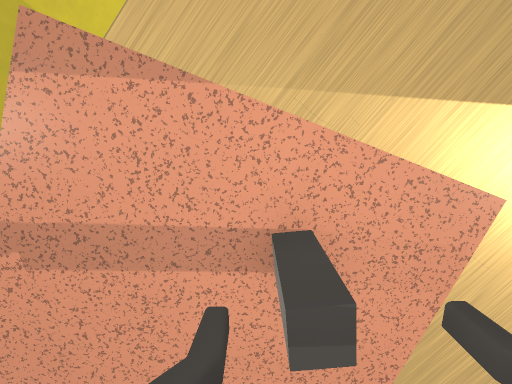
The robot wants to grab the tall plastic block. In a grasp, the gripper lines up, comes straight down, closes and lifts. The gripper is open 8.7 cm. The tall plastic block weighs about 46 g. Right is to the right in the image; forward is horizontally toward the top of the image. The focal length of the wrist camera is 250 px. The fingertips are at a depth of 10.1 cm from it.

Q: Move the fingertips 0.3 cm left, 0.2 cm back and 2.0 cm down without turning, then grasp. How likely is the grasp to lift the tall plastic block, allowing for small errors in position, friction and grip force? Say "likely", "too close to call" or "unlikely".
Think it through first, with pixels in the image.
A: Open fingertips: (227, 293) and (406, 289)
Their height above the table: 4.4 cm
Way in: clear.
The fingers overlap it by 2.8 cm from their tips.
Width at the pads: 2.5 cm
Once gripped, the pads press on it head-on.
Weight: about 46 g
Center of mass: (303, 283), 0.0 cm horizontally from the middle of where it's gripped
The pads can hold that.
Answer: likely

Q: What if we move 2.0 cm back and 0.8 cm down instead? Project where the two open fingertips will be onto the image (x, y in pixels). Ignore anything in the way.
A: (231, 345) and (422, 341)
